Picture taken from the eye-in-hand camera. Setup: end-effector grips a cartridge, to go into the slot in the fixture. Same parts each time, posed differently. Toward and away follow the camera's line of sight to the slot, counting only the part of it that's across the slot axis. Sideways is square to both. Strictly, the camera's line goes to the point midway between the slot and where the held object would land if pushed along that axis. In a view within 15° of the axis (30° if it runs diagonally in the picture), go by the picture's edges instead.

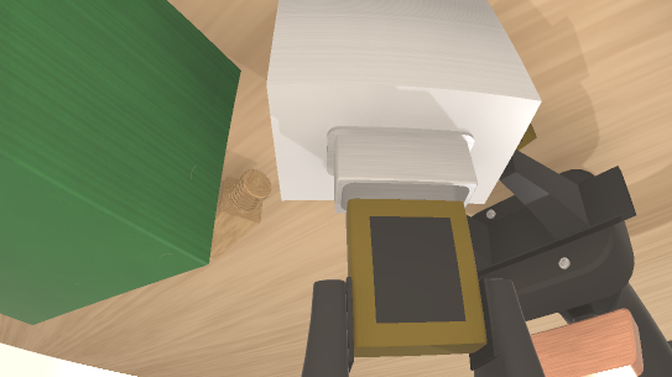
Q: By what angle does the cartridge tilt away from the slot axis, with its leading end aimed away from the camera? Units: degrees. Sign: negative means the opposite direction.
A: 0
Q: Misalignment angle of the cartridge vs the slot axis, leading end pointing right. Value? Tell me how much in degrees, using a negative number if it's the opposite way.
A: 0
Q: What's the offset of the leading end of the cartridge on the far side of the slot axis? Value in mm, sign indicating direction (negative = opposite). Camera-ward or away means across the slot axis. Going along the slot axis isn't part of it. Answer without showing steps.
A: 1
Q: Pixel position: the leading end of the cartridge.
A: [404, 210]

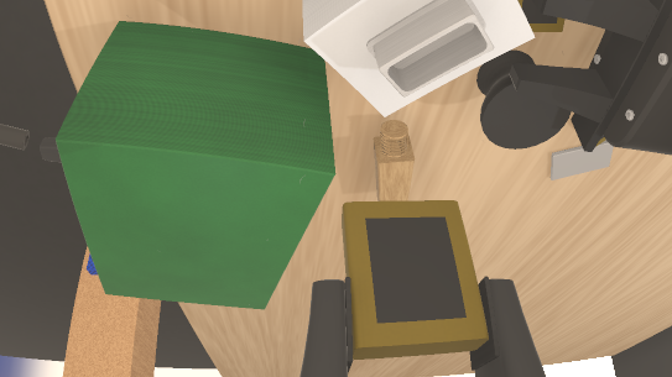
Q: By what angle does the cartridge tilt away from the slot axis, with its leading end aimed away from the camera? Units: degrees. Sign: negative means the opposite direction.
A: 0
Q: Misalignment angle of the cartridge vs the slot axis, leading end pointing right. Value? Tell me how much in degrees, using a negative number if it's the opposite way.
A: 0
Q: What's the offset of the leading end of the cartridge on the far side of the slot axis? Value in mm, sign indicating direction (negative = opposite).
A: 6
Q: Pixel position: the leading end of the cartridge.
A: [399, 212]

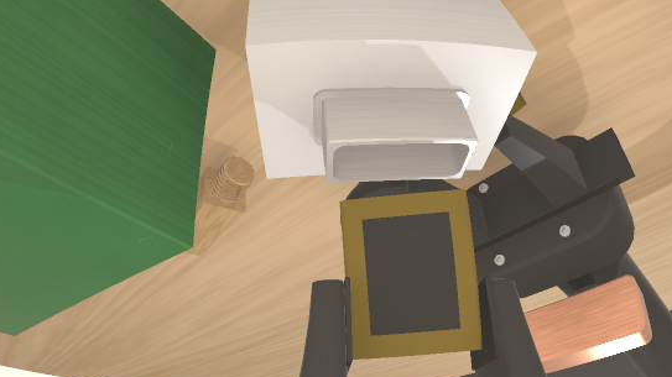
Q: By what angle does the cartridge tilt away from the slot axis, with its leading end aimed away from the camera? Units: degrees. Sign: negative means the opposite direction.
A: -17
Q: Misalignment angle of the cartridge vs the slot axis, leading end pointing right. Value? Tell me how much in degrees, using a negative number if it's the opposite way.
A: 6
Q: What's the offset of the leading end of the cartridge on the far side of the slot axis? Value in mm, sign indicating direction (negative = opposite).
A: 6
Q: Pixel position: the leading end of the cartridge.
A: [402, 200]

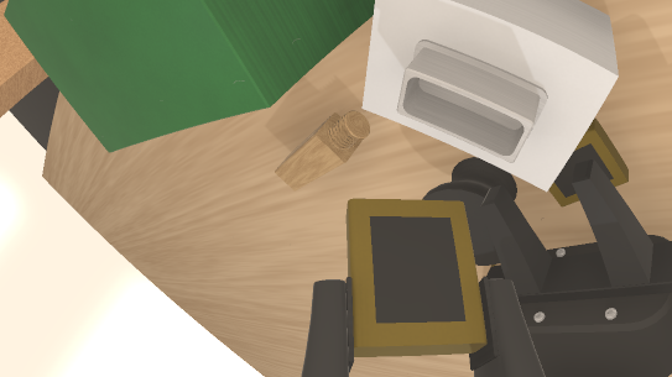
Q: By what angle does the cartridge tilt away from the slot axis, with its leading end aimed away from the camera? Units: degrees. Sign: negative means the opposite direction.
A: -1
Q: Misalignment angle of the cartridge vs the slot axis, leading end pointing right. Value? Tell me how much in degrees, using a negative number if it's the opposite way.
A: -30
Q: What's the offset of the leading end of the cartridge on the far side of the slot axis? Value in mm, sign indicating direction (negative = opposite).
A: 16
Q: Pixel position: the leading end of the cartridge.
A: [404, 210]

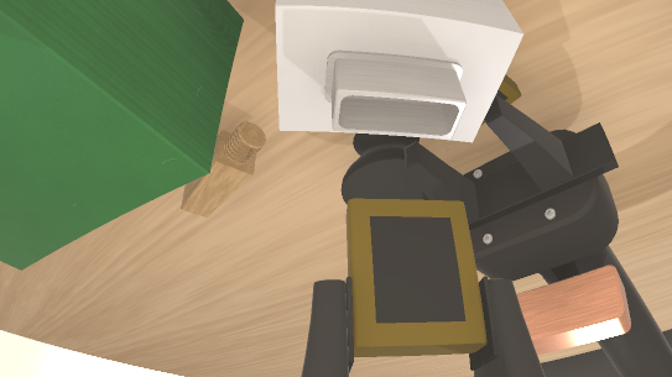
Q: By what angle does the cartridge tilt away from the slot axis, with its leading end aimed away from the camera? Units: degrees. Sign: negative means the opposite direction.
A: 0
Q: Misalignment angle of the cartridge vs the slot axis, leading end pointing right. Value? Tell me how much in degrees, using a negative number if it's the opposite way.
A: 0
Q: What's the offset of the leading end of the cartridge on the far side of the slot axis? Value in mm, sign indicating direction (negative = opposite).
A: 8
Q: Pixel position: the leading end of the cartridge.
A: [404, 210]

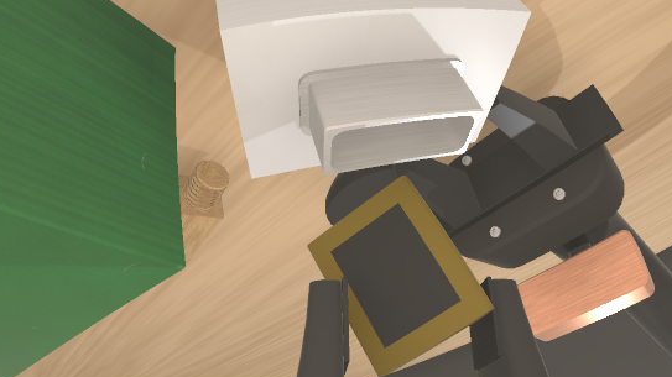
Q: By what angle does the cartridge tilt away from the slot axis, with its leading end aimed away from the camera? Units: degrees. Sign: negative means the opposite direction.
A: -6
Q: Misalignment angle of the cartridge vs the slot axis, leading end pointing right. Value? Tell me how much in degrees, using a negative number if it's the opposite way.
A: -12
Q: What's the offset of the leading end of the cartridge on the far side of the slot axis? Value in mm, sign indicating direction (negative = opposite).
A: 16
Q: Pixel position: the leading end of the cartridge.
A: [360, 215]

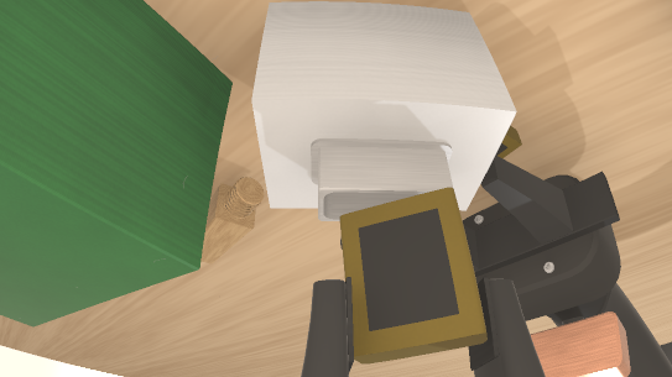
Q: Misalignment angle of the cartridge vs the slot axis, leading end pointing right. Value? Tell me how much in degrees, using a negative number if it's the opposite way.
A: -3
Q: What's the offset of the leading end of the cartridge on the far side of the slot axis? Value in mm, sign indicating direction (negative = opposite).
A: -4
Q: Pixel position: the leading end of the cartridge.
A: [399, 210]

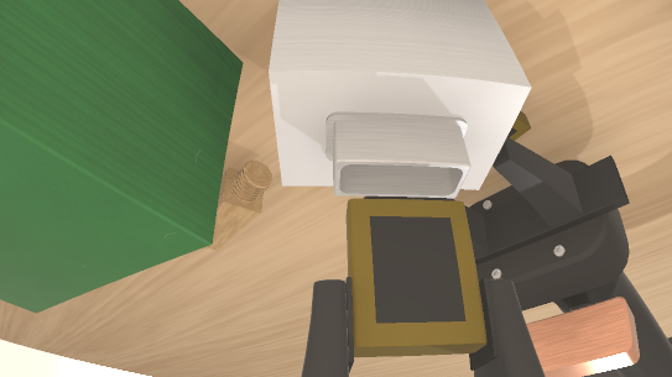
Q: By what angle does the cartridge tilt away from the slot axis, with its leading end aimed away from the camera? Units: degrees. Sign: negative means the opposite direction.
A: 0
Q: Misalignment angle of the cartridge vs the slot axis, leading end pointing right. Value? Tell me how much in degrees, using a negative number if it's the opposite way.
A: 0
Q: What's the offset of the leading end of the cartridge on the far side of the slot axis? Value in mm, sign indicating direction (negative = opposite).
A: 0
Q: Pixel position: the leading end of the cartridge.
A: [404, 210]
